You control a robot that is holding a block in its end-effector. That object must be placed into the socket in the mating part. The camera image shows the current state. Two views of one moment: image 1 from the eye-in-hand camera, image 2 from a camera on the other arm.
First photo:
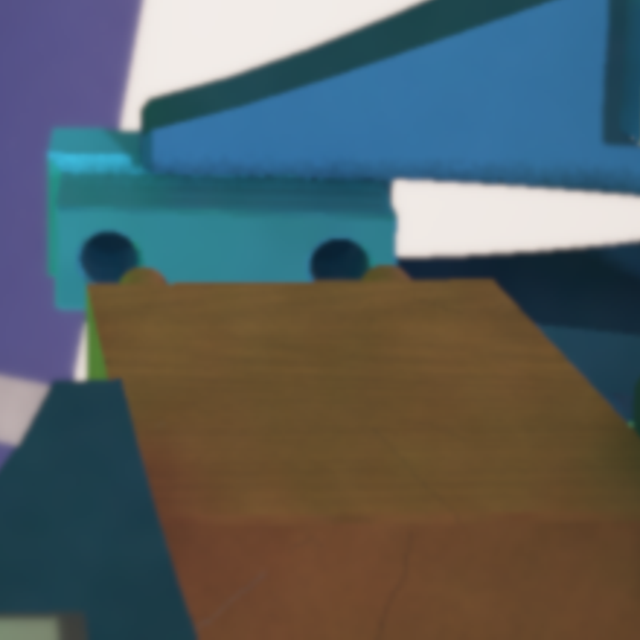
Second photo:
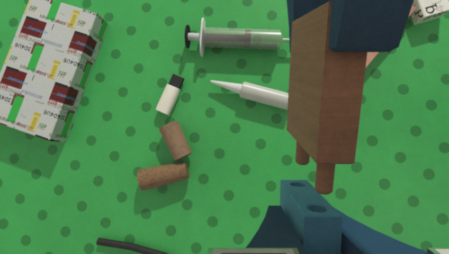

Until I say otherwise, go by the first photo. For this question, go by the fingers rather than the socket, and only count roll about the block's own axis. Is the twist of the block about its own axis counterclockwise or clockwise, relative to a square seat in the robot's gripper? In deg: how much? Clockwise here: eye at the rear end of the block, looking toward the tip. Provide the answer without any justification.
0 deg
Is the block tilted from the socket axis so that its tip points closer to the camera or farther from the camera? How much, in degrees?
Closer, 1 deg
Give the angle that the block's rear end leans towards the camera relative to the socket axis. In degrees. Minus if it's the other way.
-1
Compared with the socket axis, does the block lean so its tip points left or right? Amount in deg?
Left, 7 deg
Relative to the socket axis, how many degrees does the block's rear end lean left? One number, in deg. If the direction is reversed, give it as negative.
-7
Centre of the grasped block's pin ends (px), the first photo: (262, 288)
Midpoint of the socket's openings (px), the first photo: (223, 264)
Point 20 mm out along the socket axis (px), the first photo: (236, 352)
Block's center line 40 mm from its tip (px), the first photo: (388, 526)
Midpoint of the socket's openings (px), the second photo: (306, 194)
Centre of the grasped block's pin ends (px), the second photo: (311, 175)
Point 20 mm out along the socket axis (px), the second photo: (308, 133)
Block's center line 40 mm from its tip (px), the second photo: (321, 40)
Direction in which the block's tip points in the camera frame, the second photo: [0.00, 0.97, 0.24]
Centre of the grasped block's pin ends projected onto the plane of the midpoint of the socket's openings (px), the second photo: (310, 197)
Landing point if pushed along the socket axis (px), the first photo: (256, 260)
